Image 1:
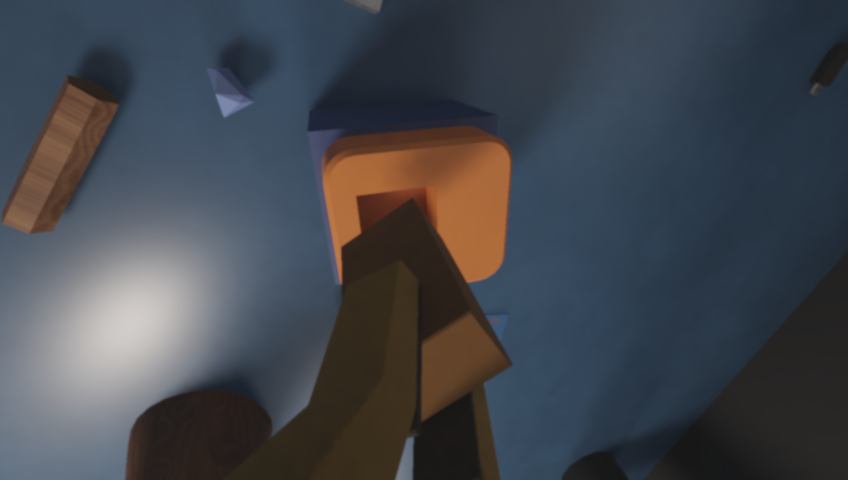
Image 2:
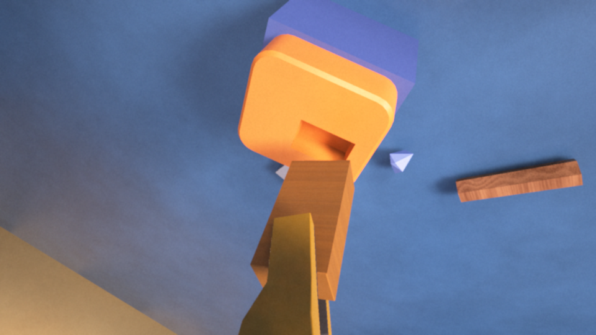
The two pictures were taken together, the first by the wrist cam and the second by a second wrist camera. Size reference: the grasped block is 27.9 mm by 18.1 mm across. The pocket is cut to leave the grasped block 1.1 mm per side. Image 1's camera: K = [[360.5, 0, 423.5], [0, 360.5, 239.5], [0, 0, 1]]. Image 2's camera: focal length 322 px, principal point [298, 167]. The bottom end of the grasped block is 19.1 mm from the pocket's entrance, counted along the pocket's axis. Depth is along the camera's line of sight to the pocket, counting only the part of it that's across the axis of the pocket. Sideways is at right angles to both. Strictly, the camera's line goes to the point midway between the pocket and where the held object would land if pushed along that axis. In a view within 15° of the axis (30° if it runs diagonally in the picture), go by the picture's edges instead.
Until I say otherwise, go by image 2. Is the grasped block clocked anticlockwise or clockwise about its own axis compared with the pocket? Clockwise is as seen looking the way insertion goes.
Anticlockwise

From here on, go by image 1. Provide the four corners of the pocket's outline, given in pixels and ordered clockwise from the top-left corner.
[355, 195], [436, 185], [437, 233], [362, 245]

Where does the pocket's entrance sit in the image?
[399, 215]

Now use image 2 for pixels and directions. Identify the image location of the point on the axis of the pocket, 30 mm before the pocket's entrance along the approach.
[305, 184]

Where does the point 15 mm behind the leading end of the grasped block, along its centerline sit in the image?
[317, 196]

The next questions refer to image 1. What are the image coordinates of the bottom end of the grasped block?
[392, 241]

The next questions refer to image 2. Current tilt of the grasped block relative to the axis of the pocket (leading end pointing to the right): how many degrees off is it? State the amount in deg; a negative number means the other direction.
-3

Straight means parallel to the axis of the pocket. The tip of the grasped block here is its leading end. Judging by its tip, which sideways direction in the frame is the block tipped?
Left

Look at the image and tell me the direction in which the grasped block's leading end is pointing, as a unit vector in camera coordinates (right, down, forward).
[0.25, -0.66, 0.71]

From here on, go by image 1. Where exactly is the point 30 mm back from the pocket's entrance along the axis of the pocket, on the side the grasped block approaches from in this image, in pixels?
[418, 254]

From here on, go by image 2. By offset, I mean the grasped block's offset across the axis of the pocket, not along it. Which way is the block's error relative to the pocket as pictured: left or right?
Right

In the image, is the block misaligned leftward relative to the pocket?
No

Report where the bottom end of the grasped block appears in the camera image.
[323, 174]

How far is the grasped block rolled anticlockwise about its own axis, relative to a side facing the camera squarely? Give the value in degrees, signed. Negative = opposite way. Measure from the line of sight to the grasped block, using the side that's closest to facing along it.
+21

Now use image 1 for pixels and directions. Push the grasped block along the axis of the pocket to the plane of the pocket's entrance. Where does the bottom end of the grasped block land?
[383, 218]

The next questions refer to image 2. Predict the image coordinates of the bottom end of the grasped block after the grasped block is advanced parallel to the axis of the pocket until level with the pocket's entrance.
[332, 150]

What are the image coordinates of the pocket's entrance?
[321, 145]

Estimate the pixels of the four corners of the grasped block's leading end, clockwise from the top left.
[292, 160], [350, 159], [354, 188], [300, 187]

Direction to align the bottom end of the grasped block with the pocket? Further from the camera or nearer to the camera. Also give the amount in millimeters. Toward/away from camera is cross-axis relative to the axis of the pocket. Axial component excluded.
0.3 mm nearer

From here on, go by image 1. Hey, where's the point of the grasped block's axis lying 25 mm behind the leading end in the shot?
[404, 283]
